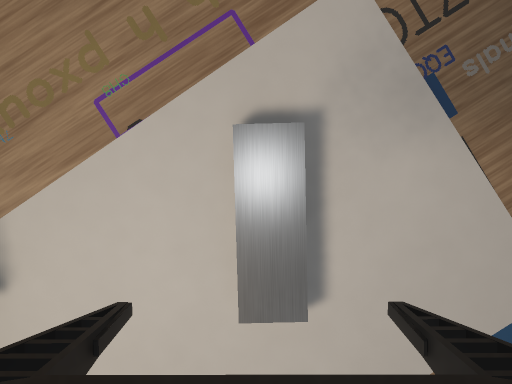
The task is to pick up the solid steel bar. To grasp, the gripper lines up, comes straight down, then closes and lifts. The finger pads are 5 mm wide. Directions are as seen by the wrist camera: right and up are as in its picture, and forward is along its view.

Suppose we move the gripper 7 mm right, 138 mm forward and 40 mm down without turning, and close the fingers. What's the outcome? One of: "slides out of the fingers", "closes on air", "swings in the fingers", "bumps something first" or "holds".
swings in the fingers
